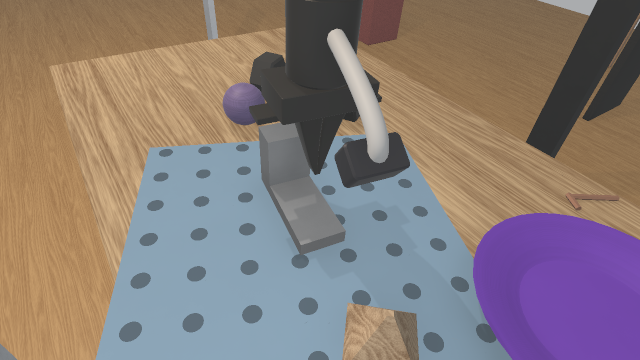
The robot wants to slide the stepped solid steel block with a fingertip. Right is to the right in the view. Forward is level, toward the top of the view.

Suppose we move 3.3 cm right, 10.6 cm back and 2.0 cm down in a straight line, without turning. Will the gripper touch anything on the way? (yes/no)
no
